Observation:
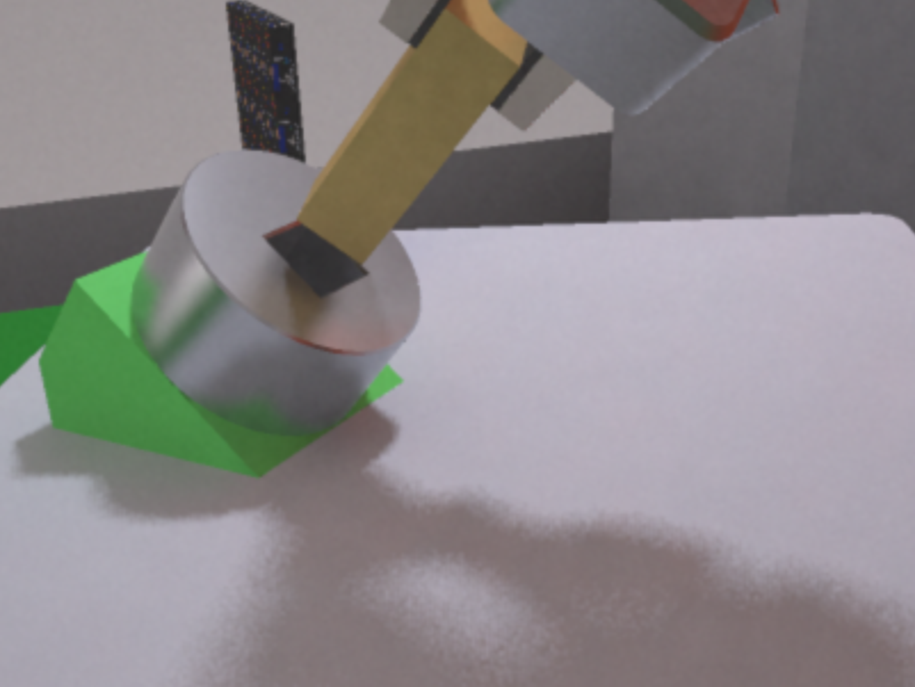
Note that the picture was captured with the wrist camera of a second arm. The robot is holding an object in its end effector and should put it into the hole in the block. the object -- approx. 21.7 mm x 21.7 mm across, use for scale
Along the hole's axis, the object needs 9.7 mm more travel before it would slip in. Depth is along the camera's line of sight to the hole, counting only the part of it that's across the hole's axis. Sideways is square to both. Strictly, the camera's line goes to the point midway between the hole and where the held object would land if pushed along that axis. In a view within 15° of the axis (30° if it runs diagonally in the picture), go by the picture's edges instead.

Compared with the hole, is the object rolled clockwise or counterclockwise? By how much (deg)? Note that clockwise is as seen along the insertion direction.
24° counterclockwise
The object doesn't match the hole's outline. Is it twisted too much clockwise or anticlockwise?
anticlockwise
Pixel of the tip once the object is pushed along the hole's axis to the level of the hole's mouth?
x=322, y=246
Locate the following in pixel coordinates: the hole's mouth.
x=316, y=255
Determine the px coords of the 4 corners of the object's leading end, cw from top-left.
x=315, y=180, x=378, y=224, x=362, y=265, x=296, y=219
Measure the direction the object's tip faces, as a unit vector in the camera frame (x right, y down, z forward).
[-0.52, 0.51, 0.69]
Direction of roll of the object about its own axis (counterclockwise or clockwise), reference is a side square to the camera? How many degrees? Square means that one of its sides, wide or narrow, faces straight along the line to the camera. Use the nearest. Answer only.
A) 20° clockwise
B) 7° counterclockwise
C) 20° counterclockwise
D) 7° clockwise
B
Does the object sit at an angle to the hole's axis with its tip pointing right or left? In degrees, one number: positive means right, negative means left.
-3
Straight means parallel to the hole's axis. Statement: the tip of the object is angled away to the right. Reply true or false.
false
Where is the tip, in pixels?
x=338, y=222
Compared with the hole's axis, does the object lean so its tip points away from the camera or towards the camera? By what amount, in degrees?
2° towards
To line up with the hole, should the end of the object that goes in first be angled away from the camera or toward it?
away
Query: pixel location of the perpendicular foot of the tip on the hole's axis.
x=333, y=230
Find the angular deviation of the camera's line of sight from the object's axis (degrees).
58
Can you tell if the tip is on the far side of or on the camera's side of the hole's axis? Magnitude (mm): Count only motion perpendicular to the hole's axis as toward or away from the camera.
5 mm to the far side
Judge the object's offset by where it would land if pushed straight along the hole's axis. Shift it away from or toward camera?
Toward
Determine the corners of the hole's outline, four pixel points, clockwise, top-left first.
x=265, y=237, x=312, y=216, x=366, y=272, x=321, y=295
